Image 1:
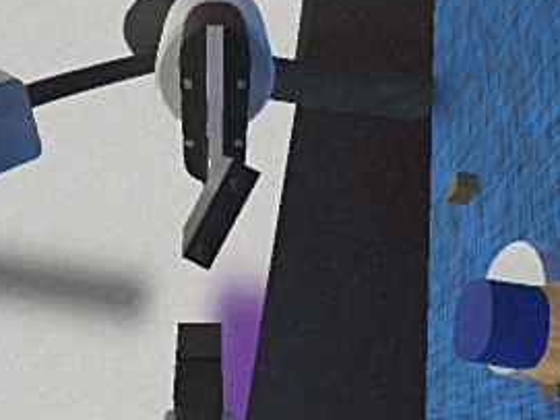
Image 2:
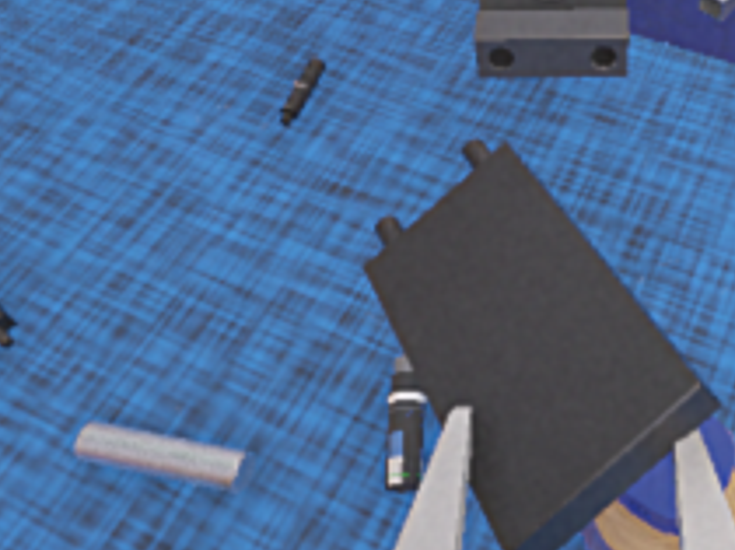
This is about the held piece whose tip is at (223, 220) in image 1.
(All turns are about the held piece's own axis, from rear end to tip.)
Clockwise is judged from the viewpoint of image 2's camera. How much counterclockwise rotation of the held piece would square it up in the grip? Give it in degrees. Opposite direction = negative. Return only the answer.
-29
